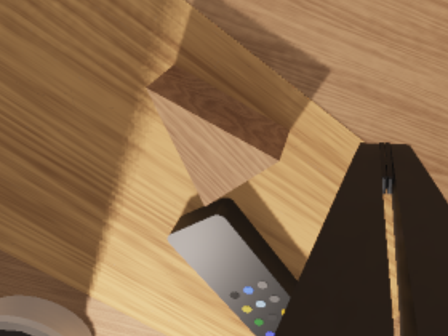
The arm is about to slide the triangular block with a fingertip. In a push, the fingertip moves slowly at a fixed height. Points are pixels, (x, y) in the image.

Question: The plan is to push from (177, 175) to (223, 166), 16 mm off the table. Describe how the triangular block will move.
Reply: It slides, and turns counterclockwise by about 30° (seen from above).
